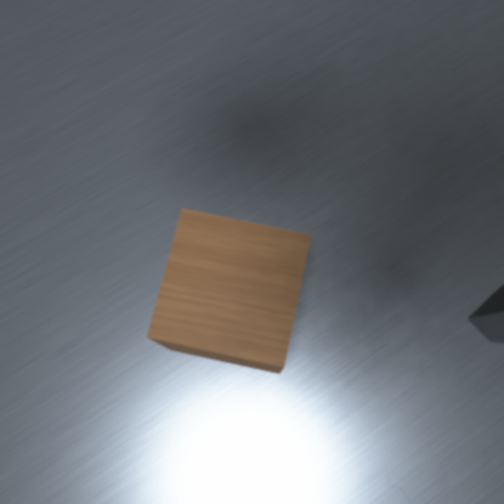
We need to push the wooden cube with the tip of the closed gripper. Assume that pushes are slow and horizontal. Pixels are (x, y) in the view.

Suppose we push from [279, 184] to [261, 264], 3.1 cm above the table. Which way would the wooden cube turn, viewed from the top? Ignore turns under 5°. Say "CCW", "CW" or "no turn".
CW
